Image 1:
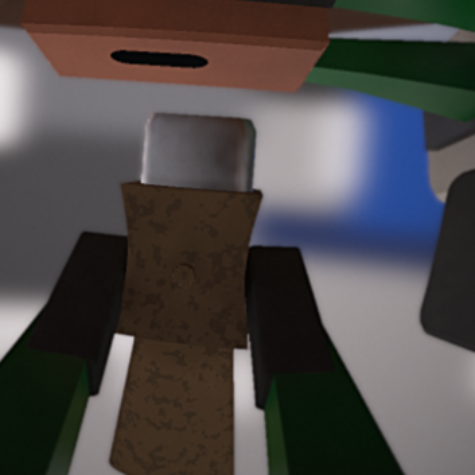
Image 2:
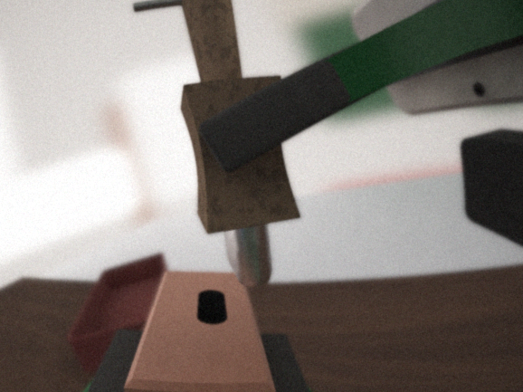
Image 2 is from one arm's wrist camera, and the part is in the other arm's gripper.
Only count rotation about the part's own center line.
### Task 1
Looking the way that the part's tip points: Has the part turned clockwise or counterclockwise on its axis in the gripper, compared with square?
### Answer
counterclockwise
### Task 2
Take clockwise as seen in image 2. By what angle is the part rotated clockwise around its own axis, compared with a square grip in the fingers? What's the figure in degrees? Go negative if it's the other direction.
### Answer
-6.2
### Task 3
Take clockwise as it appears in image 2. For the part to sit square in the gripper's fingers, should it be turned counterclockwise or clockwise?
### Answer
clockwise
